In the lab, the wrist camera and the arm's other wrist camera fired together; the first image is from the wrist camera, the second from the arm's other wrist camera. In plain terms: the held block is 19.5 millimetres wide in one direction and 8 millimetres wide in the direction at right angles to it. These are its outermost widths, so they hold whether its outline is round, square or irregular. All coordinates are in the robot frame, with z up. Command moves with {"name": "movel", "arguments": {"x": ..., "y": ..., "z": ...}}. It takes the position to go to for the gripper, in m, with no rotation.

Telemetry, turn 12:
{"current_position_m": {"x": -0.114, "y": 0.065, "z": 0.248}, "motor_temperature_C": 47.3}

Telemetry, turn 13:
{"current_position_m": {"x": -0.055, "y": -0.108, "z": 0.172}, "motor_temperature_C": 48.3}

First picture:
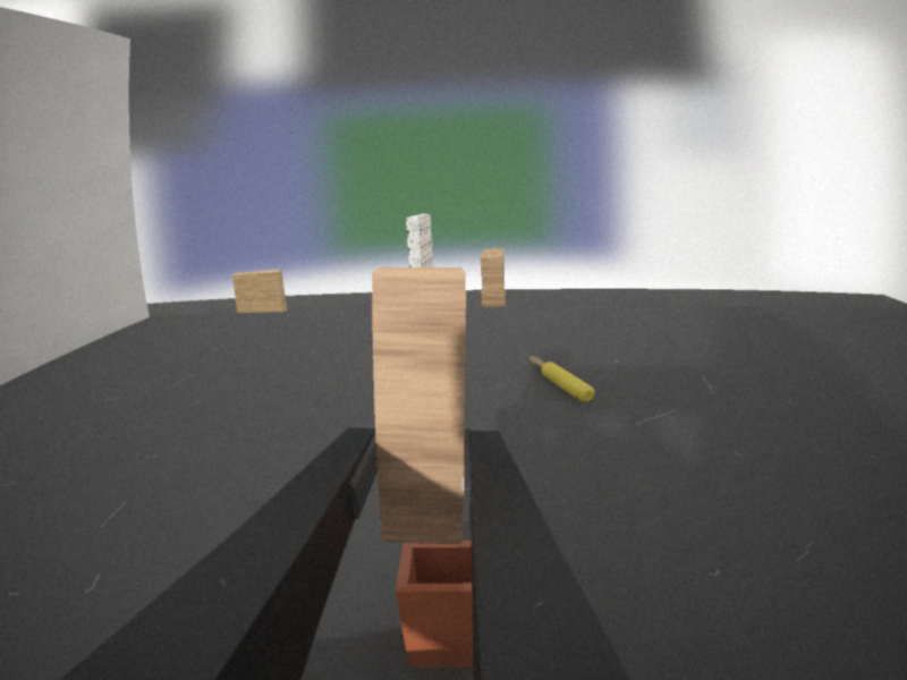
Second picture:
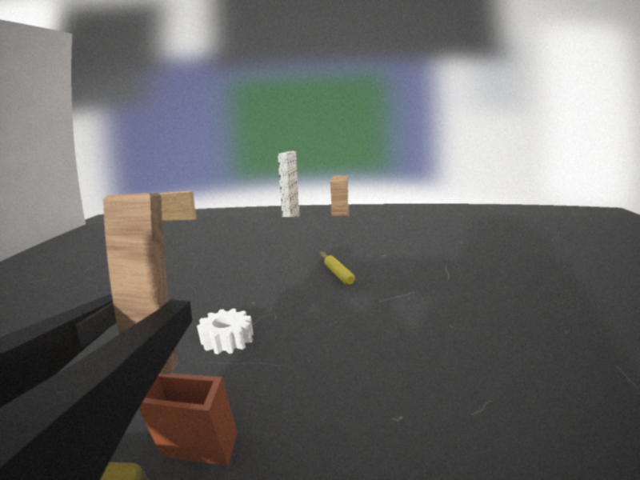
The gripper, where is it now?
{"x": -0.055, "y": -0.108, "z": 0.172}

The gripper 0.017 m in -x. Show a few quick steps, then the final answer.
Now at {"x": -0.055, "y": -0.108, "z": 0.172}
Move by {"x": -0.017, "y": 0.000, "z": 0.000}
x: -0.055 - 0.017 = -0.072
y: -0.108 + 0.000 = -0.108
z: 0.172 + 0.000 = 0.172
Answer: {"name": "movel", "arguments": {"x": -0.072, "y": -0.108, "z": 0.172}}

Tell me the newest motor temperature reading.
48.3 C
